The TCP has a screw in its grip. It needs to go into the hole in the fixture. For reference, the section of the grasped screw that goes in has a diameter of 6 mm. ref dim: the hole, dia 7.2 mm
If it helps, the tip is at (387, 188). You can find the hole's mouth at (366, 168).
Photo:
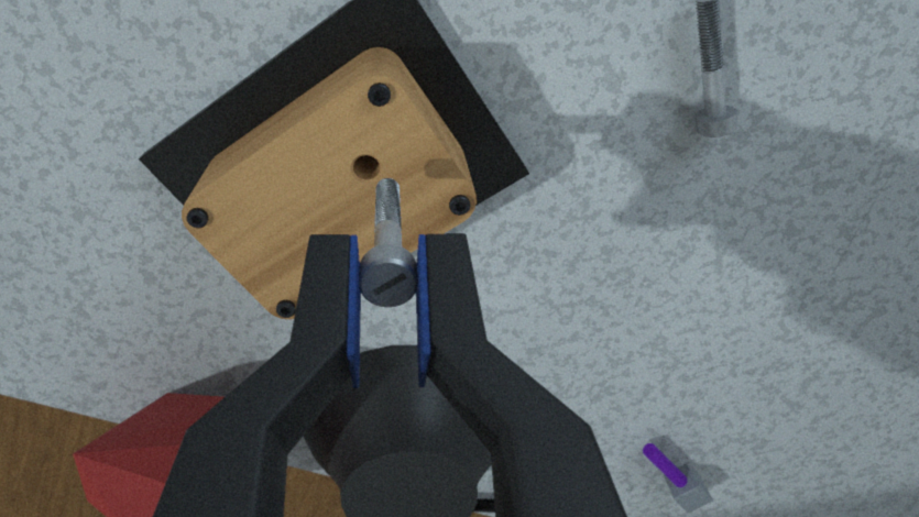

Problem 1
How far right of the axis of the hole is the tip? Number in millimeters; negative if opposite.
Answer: 6
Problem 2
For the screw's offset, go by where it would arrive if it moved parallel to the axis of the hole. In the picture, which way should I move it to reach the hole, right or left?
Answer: left
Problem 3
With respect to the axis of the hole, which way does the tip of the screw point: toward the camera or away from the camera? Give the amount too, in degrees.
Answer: 0°
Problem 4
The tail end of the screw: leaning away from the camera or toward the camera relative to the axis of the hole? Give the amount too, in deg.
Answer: 0°
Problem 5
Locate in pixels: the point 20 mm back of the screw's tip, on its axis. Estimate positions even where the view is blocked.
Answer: (387, 228)
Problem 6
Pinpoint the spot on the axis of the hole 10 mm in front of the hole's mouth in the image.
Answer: (365, 185)
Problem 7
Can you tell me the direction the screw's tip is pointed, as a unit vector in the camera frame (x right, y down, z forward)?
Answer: [-0.01, -0.47, 0.88]
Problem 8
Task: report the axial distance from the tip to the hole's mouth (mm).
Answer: 12
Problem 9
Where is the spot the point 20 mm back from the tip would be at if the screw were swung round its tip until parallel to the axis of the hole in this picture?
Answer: (388, 228)
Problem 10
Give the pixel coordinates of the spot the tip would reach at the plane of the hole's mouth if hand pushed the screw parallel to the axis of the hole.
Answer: (387, 168)
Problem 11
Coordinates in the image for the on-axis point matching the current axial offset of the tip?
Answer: (365, 188)
